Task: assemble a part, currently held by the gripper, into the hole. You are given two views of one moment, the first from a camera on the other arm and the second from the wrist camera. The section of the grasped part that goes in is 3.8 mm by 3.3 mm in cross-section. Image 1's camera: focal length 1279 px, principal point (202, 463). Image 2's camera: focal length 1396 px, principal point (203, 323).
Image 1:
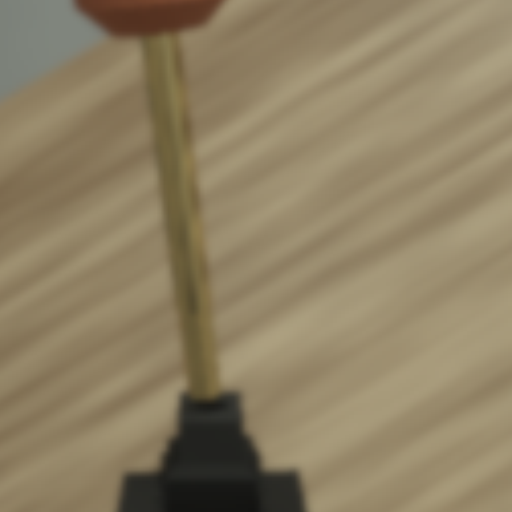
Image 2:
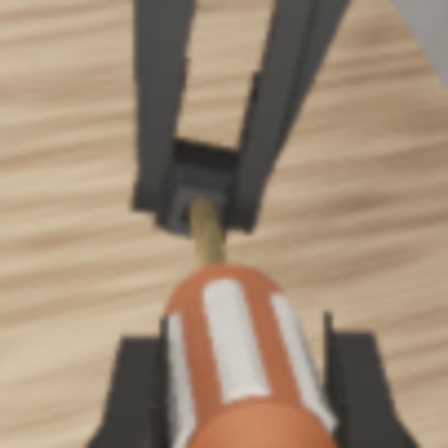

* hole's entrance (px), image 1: (210, 403)
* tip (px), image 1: (205, 395)
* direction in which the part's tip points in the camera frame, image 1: [0.12, 0.90, 0.42]
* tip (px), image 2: (201, 209)
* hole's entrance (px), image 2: (195, 215)
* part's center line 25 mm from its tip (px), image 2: (215, 272)
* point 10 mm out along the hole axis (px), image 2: (193, 236)
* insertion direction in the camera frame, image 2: [0.02, -0.37, 0.93]
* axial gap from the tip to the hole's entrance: 1.7 mm
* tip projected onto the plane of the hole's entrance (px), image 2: (201, 205)
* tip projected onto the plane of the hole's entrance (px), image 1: (205, 409)

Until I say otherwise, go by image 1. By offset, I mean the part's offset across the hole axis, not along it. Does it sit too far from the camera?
No.

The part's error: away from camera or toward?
Toward the camera.

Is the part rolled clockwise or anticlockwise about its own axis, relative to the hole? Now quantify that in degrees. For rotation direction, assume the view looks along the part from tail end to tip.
Can't tell exactly from this view: somewhere between 18° clockwise and 24° anticlockwise. I'd look again from closer, or from another side.

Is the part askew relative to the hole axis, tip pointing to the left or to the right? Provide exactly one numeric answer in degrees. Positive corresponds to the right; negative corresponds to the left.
6

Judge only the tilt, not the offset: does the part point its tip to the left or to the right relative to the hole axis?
right
